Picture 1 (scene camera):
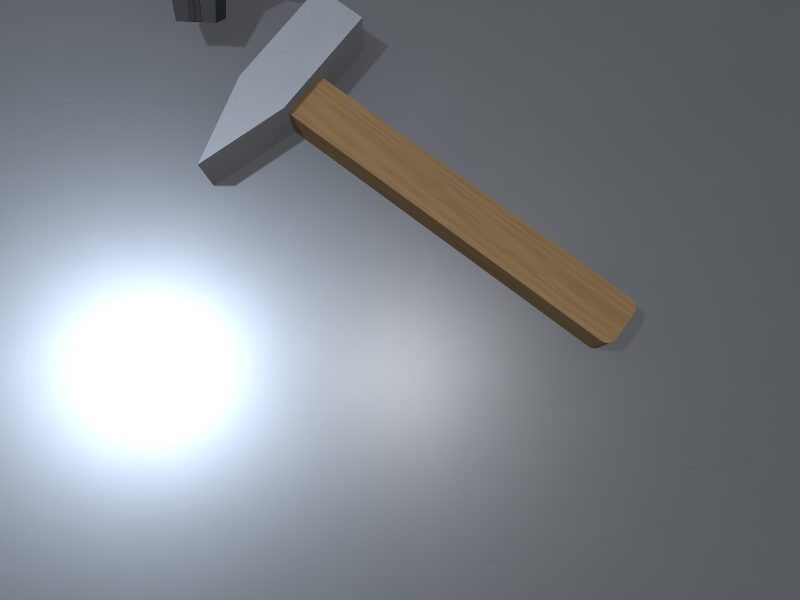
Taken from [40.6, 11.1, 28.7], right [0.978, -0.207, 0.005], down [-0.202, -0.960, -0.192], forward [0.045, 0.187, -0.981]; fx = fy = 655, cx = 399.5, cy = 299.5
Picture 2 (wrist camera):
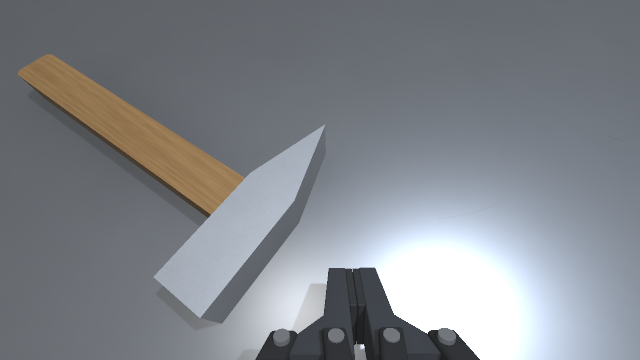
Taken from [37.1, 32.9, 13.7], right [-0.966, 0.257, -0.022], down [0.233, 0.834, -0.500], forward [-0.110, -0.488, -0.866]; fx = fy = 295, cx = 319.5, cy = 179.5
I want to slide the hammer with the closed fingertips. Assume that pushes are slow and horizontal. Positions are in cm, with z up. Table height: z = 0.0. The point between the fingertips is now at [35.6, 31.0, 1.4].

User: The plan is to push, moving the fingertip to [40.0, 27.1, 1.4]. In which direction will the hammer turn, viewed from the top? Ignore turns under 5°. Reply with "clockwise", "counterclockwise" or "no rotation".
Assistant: clockwise
